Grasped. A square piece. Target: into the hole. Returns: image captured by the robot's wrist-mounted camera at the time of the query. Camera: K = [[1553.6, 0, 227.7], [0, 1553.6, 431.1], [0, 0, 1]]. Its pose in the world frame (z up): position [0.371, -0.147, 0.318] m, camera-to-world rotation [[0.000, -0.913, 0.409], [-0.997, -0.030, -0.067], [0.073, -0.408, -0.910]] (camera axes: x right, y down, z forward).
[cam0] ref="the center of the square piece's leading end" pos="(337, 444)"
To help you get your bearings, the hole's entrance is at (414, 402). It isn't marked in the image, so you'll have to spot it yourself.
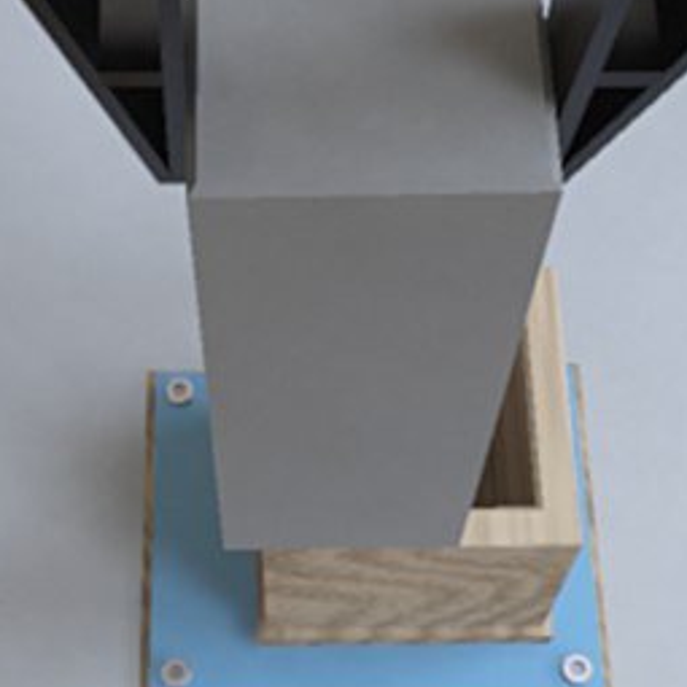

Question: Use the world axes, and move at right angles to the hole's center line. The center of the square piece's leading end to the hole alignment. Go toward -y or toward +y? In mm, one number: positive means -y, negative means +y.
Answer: 14.5

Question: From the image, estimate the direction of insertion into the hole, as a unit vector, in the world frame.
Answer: [0.00, -0.11, -0.99]

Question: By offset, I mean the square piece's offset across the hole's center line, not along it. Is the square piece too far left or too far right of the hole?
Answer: left

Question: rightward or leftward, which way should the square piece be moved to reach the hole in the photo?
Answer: rightward

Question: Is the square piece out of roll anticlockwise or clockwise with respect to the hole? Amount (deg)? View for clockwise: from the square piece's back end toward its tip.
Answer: 0.0 deg

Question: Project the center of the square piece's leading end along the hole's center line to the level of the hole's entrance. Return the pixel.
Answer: (336, 459)

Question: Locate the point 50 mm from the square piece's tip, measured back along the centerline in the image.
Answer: (347, 306)

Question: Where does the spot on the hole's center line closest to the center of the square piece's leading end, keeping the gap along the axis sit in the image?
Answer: (417, 385)

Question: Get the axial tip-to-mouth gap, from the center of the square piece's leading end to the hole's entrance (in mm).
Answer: 7.0 mm

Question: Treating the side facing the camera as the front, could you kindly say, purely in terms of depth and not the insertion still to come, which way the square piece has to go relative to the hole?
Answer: Toward the back

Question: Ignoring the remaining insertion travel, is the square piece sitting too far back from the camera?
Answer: No.

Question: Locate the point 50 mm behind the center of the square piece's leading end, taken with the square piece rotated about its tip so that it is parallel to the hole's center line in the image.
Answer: (347, 307)

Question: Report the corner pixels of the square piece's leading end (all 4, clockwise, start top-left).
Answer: (231, 350), (438, 347), (451, 543), (231, 545)

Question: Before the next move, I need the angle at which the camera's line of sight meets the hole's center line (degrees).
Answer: 25.6 deg

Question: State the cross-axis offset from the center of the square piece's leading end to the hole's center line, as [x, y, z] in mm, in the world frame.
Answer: [11.2, -14.5, 1.6]

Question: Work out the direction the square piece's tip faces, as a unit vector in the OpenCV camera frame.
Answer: [0.04, 0.41, 0.91]

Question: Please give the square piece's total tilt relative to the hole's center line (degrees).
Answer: 0.2 deg
